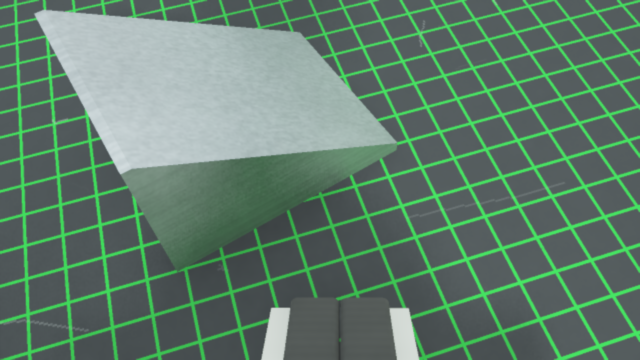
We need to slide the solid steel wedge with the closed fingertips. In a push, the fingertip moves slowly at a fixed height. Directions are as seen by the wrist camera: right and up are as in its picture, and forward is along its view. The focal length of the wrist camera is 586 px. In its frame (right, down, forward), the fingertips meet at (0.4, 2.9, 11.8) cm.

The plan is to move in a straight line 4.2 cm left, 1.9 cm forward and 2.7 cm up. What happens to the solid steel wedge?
It slides, and turns clockwise by about 35° (seen from above).
